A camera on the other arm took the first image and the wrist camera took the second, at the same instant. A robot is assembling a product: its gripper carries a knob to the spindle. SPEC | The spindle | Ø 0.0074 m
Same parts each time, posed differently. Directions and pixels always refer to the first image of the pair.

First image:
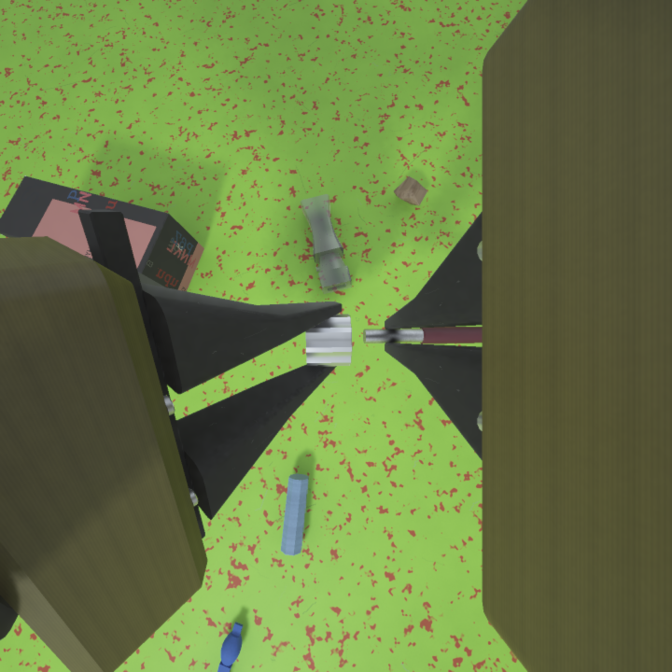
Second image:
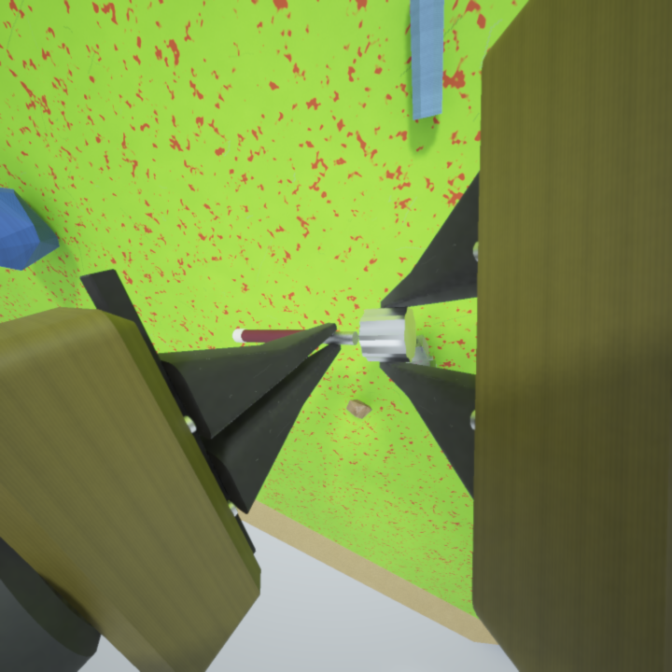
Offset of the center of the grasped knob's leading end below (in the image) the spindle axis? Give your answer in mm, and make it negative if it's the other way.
+1.7
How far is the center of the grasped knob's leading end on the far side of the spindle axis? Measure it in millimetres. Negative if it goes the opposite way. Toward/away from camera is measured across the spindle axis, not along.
+0.7
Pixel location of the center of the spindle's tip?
(364, 336)

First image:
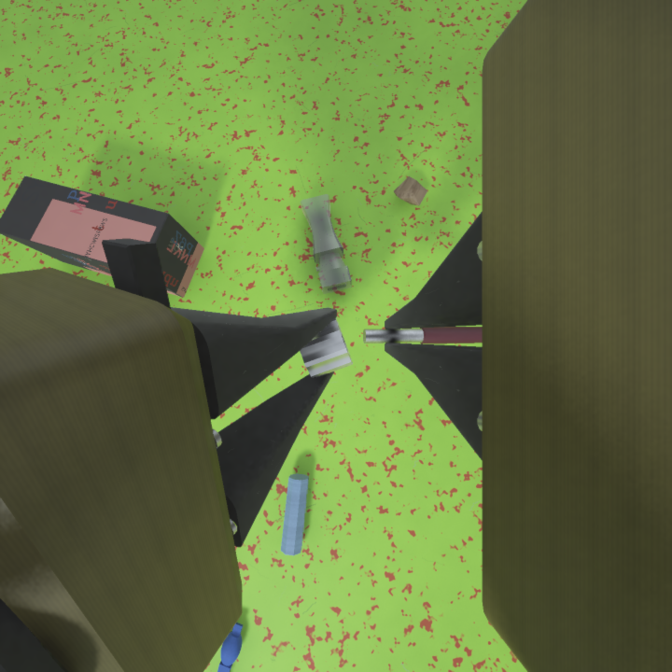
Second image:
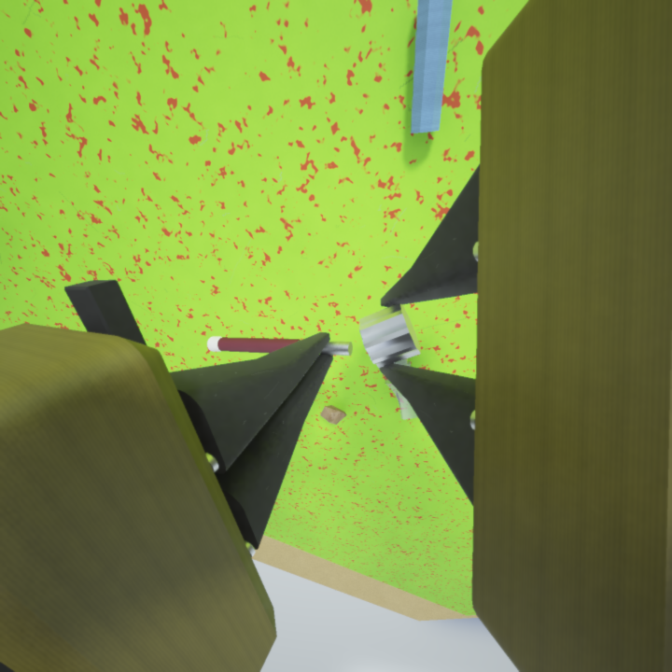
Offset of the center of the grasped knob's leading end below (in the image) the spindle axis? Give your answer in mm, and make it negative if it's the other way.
+1.9
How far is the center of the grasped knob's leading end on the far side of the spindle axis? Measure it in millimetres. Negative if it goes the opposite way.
+3.2
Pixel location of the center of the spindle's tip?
(364, 336)

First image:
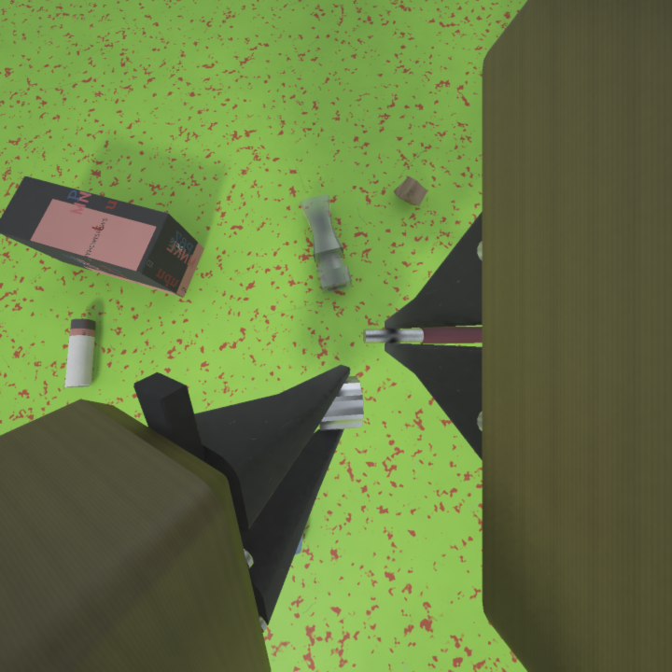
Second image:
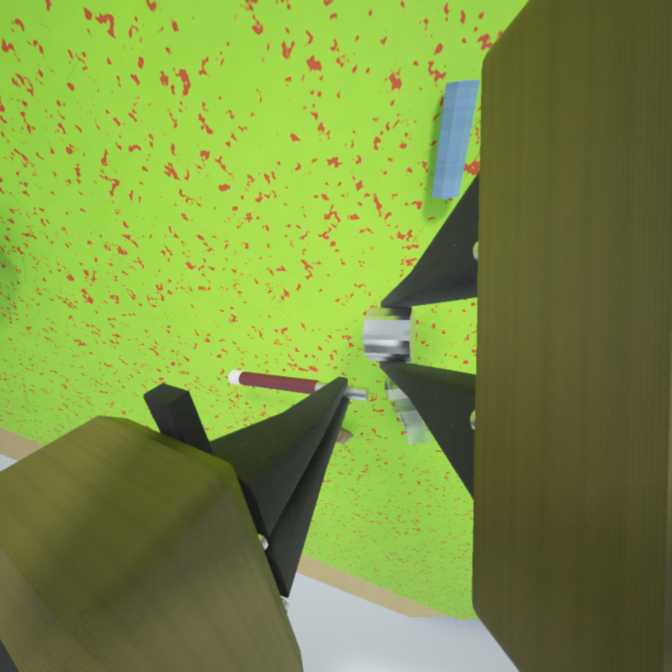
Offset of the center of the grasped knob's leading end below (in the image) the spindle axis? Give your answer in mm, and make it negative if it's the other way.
+33.5
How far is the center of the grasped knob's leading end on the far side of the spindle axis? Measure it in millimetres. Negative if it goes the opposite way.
+9.3
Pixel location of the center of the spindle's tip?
(364, 336)

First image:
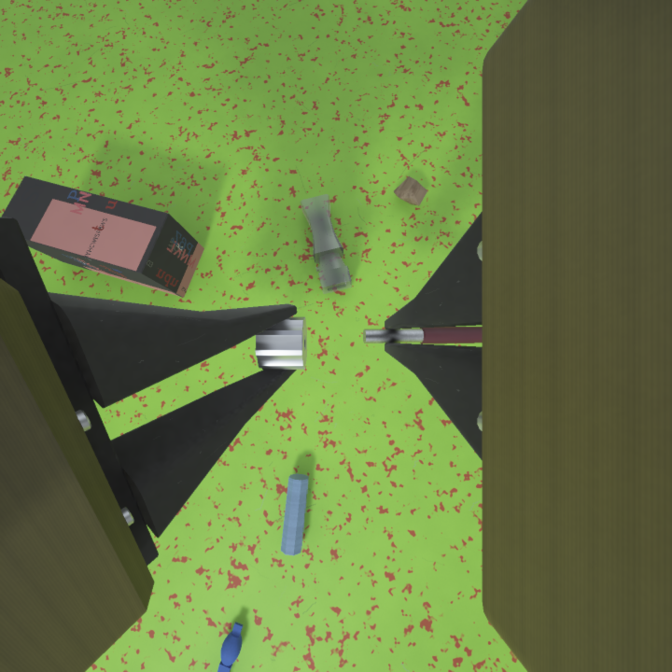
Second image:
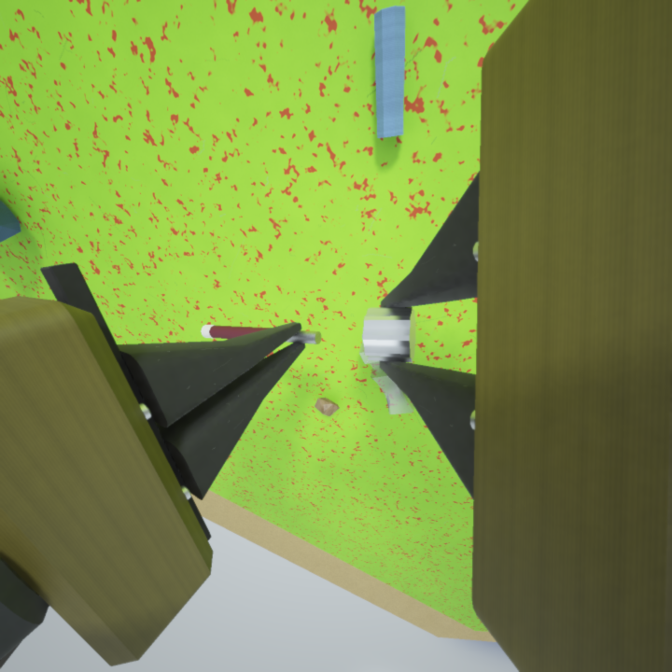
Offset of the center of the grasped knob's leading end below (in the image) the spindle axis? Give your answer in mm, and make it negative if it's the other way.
+3.0
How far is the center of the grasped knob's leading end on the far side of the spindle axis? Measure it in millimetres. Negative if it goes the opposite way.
+1.9
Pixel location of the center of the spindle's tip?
(364, 336)
